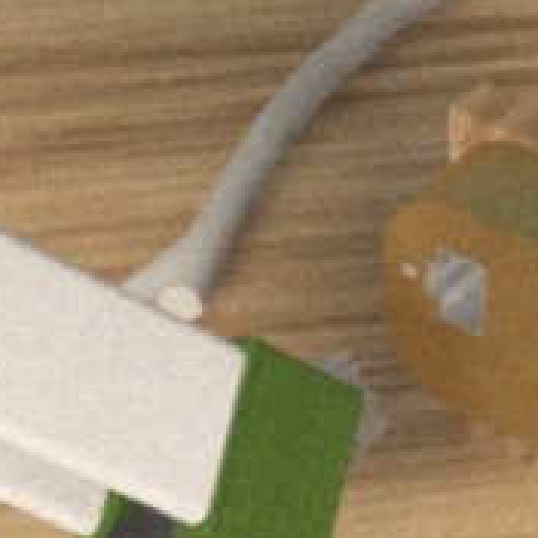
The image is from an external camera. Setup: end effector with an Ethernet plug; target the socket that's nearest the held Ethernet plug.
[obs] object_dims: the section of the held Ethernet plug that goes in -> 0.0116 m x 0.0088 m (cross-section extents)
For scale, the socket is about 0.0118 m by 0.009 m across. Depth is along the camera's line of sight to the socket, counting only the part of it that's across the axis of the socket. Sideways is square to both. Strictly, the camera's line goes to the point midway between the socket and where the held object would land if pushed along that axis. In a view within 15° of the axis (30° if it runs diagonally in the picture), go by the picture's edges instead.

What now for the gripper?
Turn the Ethernet plug 33.4 degrees clockwise, as seen from its rear end. Then guide it straight in.

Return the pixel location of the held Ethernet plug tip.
(352, 391)

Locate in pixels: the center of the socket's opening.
(460, 292)

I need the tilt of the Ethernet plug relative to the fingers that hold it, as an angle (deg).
55.5 degrees

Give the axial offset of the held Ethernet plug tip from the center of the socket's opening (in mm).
25 mm

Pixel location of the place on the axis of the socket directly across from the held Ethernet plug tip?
(352, 391)

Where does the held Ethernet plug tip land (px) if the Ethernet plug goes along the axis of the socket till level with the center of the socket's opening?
(460, 292)

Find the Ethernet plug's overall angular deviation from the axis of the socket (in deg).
2.2 degrees
